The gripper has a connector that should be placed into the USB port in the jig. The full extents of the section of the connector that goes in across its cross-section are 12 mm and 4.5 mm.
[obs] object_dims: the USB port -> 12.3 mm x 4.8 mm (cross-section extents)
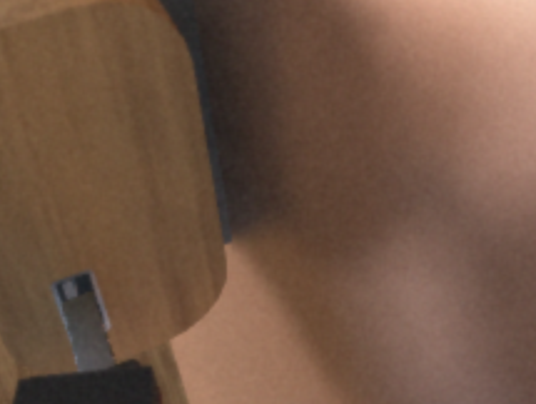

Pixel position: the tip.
(85, 320)

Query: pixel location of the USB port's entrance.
(81, 307)

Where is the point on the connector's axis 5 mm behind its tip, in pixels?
(94, 353)

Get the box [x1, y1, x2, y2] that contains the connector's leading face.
[60, 288, 108, 350]

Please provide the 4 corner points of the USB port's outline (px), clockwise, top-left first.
(54, 284), (88, 272), (106, 328), (75, 340)

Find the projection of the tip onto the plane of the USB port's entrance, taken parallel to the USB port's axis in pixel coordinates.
(81, 307)

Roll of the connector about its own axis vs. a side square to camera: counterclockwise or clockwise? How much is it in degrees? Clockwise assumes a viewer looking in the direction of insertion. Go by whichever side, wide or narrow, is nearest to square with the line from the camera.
counterclockwise, 2°

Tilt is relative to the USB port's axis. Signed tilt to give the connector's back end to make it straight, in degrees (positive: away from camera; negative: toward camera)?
-4°

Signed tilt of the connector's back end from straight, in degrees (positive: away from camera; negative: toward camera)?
+4°

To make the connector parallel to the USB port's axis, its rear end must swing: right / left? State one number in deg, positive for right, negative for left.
-1

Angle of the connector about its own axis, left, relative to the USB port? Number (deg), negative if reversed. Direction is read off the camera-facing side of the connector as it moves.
0

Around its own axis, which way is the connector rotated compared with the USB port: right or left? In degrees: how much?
0°
